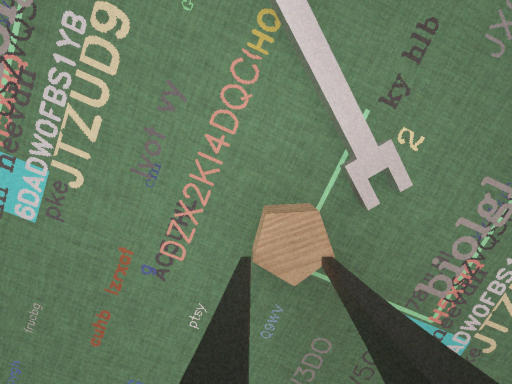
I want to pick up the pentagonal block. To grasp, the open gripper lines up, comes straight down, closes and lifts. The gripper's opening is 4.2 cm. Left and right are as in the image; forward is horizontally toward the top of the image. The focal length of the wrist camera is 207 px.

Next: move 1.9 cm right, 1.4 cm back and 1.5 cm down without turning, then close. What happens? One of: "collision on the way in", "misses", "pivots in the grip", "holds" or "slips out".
collision on the way in
